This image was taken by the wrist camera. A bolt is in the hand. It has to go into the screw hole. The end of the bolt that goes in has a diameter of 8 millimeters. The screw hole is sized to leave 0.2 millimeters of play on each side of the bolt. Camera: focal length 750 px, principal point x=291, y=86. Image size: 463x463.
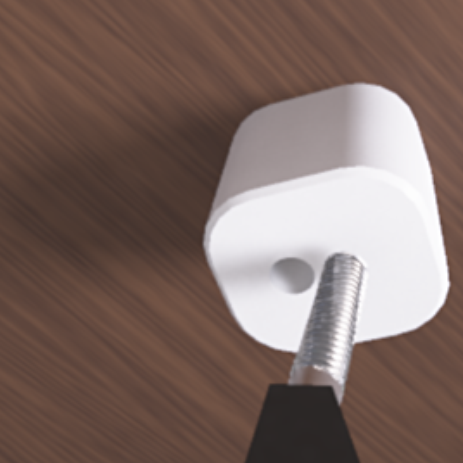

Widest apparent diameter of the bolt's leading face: 44 px
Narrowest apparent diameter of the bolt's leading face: 35 px
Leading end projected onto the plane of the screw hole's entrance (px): x=346, y=259
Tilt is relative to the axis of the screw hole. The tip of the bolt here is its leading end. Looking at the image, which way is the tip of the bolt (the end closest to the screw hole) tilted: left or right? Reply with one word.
right
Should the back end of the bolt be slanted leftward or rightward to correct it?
It should be slanted rightward.
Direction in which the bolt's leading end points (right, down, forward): [0.23, -0.40, 0.89]
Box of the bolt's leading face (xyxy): [324, 250, 368, 286]
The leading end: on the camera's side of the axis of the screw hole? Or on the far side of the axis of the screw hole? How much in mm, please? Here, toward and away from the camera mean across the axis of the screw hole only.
4.7 mm to the camera's side
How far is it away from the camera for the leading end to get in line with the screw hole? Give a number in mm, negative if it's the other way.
4.7
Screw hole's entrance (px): x=292, y=276
